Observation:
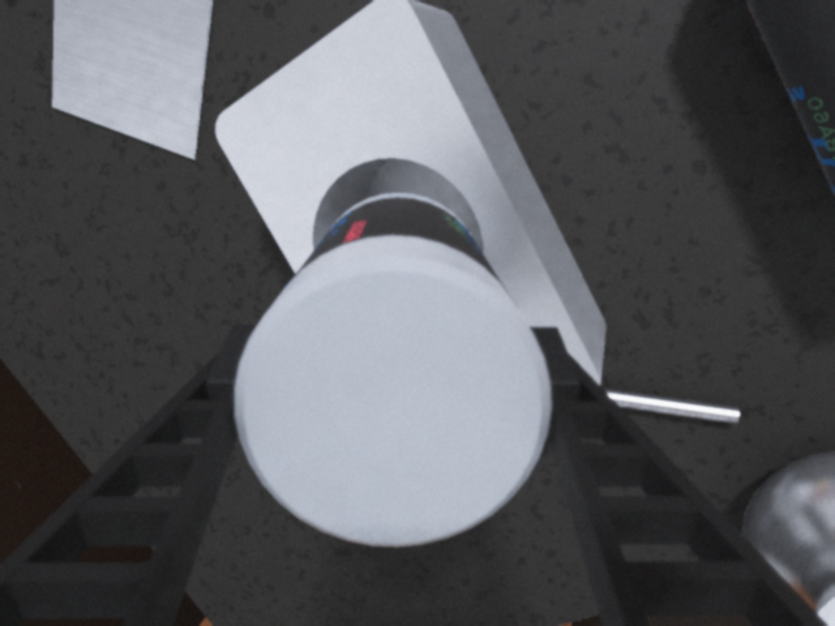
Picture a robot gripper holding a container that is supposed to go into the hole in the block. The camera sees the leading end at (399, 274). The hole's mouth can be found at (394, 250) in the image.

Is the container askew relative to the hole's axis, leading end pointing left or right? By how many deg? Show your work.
Leading end at (399, 274)
50 mm back along its center line: (397, 318)
If it were straight, that would be at (334, 330)
The difference has a component of 59.7 px right
At about 3.75 px/mm, that's 59.7 / 3.75 = 15.9 mm
Its back end leans asin(15.9 / 50) = 19° that way, so its leading end points left
=> 19 degrees left

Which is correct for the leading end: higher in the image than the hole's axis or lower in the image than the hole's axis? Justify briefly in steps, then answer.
Leading end at (399, 274), hole at (394, 250)
Gap along the axis ≈ 9.8 mm
Pushed straight in, it lands at (408, 265)
Its miss has a component of 14.3 px down in the image
Scale that way ≈ 2.87 px/mm
Offset = 14.3 / 2.87 = 5.0 mm
=> Lower

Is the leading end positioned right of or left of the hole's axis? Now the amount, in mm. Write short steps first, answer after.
Leading end at (399, 274), hole at (394, 250)
Gap along the axis ≈ 9.8 mm
Pushed straight in, it lands at (408, 265)
Its miss has a component of 14.0 px right
Scale that way ≈ 2.82 px/mm
Offset = 14.0 / 2.82 = 5.0 mm
=> 5.0 mm right

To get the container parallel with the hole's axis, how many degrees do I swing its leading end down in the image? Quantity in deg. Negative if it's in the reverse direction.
-5
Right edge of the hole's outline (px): (483, 257)
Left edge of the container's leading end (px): (324, 272)
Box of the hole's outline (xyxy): [312, 158, 483, 334]
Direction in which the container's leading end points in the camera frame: [-0.02, -0.28, 0.96]
